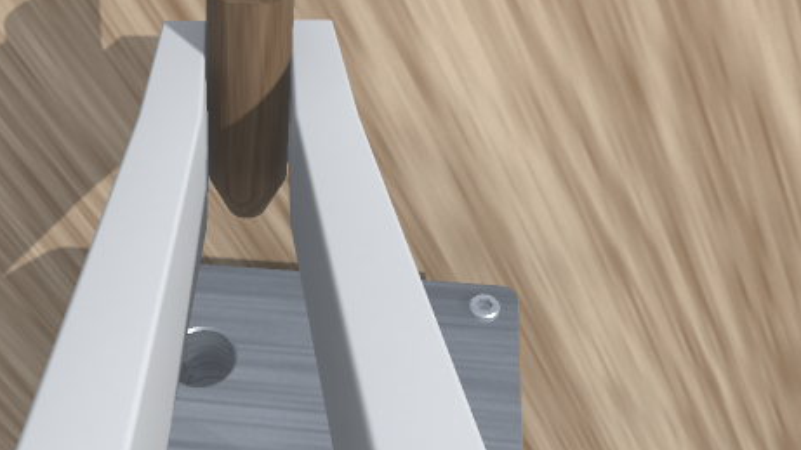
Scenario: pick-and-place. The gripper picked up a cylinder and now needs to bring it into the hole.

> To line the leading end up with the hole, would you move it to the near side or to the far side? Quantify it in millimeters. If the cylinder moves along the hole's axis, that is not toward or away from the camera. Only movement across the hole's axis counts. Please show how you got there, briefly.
Leading end at [246, 203], hole at [201, 356]
Gap along the axis ≈ 38.8 mm
Pushed straight in, it lands at [263, 373]
Its miss has a component of 25.5 px to the near side
Scale that way ≈ 5.16 px/mm
Offset = 25.5 / 5.16 = 4.9 mm
So: 4.9 mm to the far side
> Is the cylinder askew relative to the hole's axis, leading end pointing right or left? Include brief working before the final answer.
Leading end at [246, 203]
30 mm back along its center line: [249, 29]
If it were straight, that would be at [229, 31]
The difference has a component of 19.9 px right
At about 8.27 px/mm, that's 19.9 / 8.27 = 2.4 mm
Its tail end leans asin(2.4 / 30) = 5° that way, so its leading end points left
So: left
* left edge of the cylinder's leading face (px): [227, 205]
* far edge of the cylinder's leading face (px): [244, 190]
